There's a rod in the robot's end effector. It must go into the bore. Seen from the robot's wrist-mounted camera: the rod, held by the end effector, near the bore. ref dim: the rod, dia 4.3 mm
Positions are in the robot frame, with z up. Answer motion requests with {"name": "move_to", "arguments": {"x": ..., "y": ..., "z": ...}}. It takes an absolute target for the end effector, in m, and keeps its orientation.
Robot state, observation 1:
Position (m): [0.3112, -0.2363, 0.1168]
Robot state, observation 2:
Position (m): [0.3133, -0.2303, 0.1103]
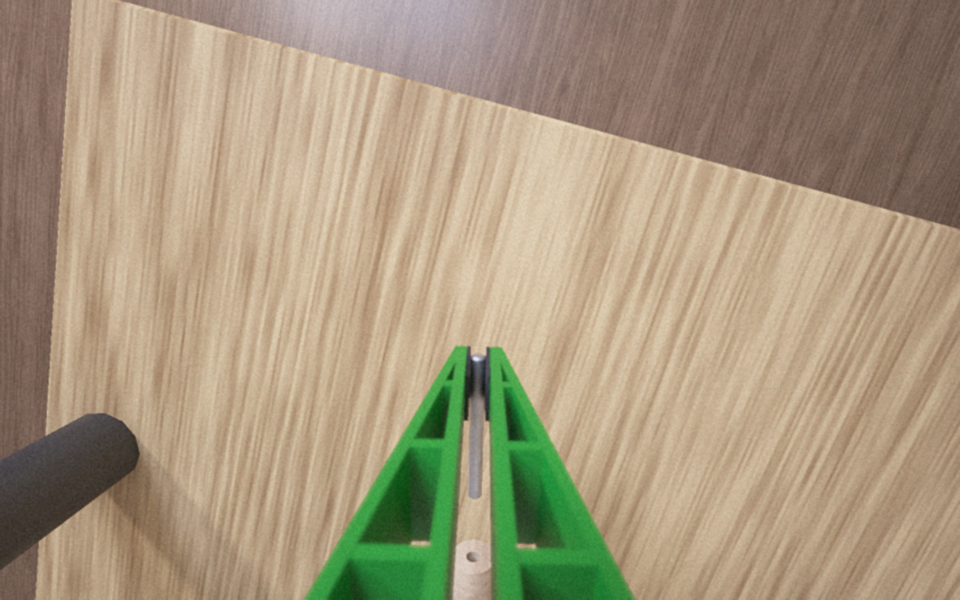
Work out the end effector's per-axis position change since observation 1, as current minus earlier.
[0.0021, 0.0060, -0.0065]
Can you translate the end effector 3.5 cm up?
{"name": "move_to", "arguments": {"x": 0.3133, "y": -0.2303, "z": 0.1453}}
